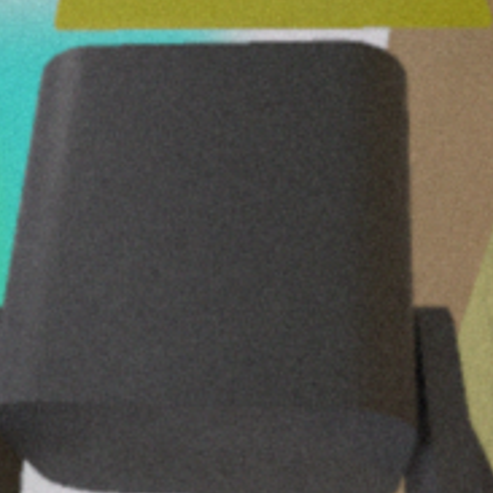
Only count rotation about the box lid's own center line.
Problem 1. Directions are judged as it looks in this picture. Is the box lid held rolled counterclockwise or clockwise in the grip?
Counterclockwise
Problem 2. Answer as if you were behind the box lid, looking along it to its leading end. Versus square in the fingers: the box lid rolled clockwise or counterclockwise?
Counterclockwise
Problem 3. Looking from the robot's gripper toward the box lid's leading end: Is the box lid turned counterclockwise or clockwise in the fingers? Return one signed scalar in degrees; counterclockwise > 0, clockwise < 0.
6
